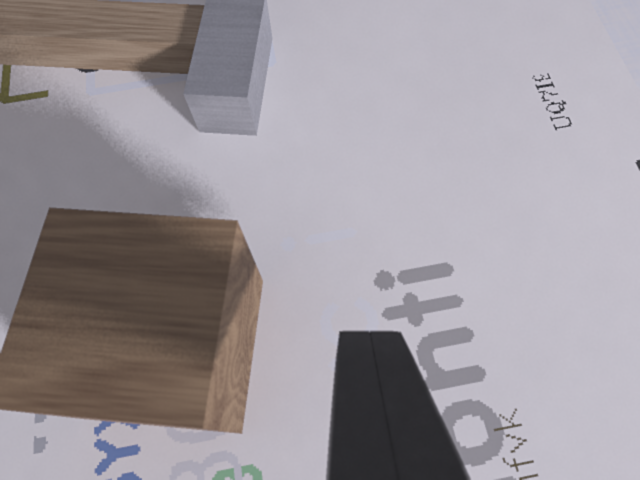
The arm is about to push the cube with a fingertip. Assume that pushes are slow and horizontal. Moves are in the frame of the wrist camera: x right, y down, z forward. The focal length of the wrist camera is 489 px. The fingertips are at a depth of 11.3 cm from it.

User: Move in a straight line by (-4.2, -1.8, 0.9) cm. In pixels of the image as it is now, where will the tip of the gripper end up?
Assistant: (196, 257)

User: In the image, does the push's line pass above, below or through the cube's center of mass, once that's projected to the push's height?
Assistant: Above it

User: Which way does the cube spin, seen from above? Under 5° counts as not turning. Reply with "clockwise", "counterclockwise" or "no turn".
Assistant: counterclockwise
